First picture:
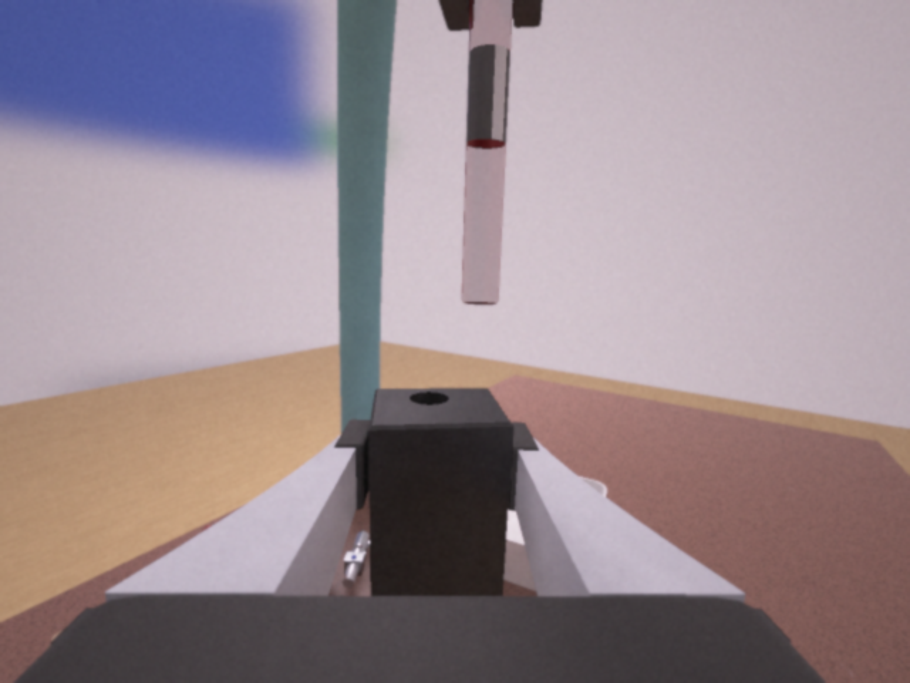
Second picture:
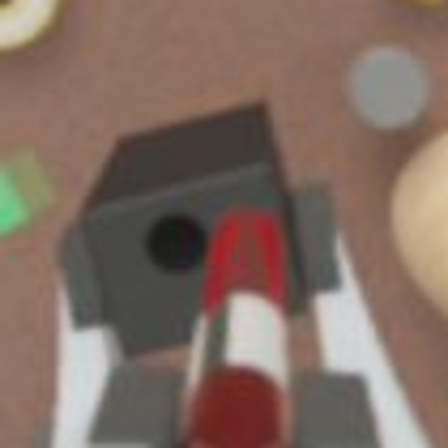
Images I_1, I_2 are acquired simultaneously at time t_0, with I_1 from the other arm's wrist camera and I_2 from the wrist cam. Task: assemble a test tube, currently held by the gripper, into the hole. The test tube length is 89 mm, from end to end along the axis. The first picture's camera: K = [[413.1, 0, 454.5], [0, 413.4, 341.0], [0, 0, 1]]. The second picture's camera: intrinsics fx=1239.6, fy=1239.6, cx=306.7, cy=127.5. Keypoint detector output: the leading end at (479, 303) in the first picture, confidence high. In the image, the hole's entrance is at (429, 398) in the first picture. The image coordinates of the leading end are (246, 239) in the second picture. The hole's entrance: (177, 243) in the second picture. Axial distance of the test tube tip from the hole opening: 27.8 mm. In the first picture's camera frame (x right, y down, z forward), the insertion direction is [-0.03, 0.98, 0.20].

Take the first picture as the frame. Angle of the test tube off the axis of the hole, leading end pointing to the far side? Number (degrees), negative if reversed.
0

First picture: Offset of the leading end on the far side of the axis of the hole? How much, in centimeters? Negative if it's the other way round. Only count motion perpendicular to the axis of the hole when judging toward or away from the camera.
0.7

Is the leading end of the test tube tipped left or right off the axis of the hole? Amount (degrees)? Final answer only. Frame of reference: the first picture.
0°

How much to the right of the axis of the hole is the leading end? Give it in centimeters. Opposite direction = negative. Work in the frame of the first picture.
1.4

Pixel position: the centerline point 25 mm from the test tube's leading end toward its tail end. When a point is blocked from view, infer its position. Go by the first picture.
(483, 216)

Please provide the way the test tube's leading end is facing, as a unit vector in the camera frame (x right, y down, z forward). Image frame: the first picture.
[-0.03, 0.98, 0.20]

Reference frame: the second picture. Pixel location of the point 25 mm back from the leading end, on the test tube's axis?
(244, 289)

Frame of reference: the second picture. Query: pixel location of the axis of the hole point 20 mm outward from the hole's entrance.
(170, 277)

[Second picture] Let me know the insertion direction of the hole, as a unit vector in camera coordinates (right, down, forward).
[-0.04, -0.19, 0.98]

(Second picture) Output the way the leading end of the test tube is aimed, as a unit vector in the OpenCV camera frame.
[-0.03, -0.19, 0.98]

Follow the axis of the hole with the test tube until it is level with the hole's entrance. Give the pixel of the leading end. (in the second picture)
(248, 197)

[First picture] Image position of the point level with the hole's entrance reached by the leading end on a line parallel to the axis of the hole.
(475, 391)

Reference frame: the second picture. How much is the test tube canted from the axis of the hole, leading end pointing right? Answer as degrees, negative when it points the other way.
0

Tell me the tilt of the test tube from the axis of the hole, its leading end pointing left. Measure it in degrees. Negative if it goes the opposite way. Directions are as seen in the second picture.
0

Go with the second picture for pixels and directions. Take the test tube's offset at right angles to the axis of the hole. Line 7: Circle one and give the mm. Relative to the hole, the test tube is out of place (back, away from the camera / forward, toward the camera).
Forward, toward the camera, 11 mm
